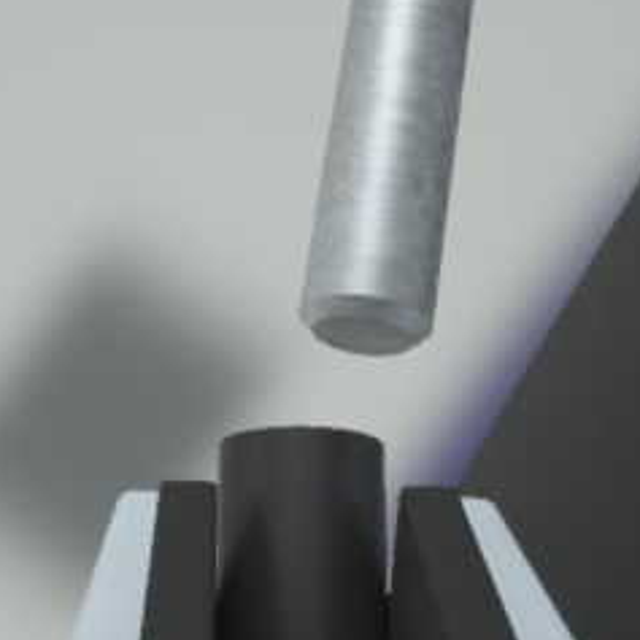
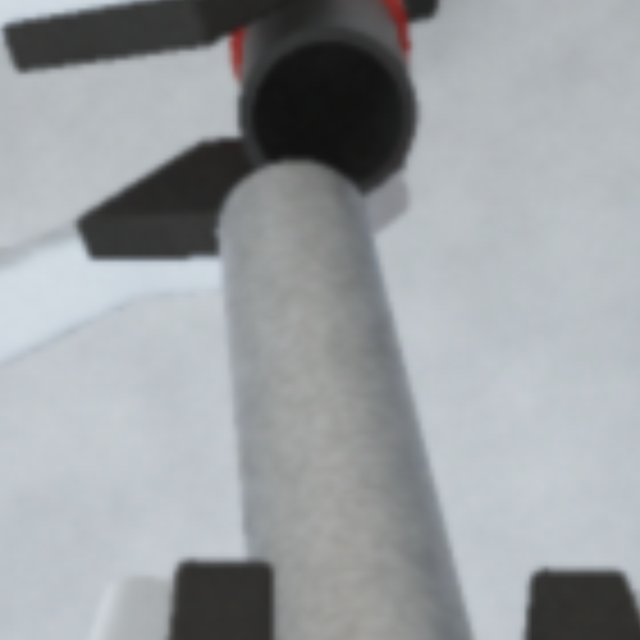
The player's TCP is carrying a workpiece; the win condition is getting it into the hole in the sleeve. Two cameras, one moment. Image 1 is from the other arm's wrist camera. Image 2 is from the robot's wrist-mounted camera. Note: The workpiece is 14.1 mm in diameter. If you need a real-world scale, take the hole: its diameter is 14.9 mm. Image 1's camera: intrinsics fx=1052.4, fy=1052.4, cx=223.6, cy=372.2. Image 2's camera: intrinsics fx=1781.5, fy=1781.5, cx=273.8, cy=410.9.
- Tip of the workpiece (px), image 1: (362, 336)
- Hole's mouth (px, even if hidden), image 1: (300, 447)
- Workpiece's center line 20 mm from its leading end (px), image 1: (387, 170)
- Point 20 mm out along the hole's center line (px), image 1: (300, 274)
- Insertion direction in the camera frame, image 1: [-0.02, 0.95, -0.31]
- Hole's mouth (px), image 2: (327, 116)
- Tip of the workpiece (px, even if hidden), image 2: (292, 223)
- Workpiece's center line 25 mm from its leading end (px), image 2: (314, 357)
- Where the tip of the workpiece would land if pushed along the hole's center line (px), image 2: (291, 191)
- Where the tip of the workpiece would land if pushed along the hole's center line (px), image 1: (364, 435)

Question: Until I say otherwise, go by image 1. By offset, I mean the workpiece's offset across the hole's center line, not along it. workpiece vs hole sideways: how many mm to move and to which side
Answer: 6.6 mm, left

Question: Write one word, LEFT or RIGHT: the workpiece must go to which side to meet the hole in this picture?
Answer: LEFT

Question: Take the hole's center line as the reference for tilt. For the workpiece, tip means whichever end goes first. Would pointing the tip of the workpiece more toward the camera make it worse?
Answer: Yes

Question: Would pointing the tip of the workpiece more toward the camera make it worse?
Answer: Yes

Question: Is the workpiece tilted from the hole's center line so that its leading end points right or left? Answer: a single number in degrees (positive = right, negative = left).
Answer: -8.8

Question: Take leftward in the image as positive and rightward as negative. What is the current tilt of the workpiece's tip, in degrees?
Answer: 8.8°

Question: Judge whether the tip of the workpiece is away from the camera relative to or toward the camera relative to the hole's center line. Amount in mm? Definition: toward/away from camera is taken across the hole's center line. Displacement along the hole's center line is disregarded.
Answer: 5.0 mm toward

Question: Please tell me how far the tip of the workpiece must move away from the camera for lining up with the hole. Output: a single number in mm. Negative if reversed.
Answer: 5.0
